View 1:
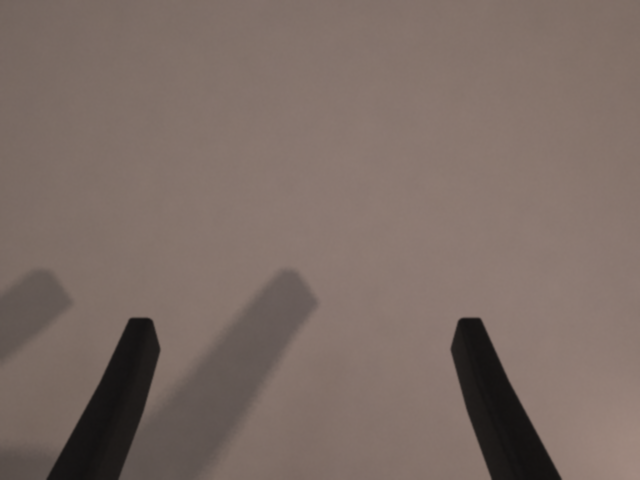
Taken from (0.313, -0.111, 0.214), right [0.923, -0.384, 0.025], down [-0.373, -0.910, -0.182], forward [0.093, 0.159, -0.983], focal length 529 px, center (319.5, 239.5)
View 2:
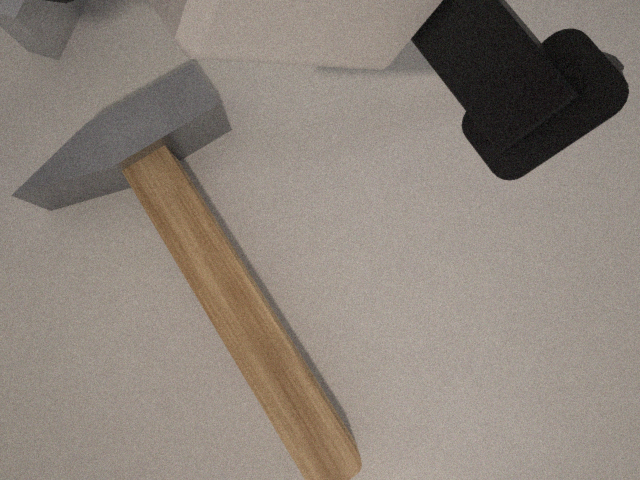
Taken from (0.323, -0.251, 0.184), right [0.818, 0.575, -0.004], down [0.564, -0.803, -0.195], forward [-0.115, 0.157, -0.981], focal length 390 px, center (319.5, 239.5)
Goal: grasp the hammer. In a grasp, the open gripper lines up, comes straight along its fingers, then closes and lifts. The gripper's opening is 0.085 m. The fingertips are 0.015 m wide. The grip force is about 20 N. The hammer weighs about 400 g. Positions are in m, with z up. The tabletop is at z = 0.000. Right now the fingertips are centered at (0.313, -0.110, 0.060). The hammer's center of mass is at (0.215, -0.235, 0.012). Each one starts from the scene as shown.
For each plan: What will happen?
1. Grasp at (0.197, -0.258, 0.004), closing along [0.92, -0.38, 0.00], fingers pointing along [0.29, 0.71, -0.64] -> A finger hits the table on the way in.
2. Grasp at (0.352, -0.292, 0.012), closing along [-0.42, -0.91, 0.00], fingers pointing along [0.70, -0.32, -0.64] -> It swings in the fingers, since they grip too far from its center of mass.
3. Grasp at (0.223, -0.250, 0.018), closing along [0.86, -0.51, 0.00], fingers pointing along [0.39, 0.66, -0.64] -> It's held firmly, and lifts cleanly.
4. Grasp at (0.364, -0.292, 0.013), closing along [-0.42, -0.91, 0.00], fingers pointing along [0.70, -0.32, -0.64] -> It swings in the fingers, since they grip too far from its center of mass.
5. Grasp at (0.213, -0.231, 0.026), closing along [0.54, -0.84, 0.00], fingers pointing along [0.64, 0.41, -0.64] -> It slips out of the fingers as they lift.
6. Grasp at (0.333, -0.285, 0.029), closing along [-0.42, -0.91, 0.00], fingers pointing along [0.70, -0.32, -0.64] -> The fingers miss it, and close on air.
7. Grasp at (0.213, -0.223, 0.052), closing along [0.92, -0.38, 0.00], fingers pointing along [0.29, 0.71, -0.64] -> The fingers miss it, and close on air.
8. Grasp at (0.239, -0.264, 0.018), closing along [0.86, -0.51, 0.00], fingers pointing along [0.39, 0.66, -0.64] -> A finger hits the hammer on the way in.
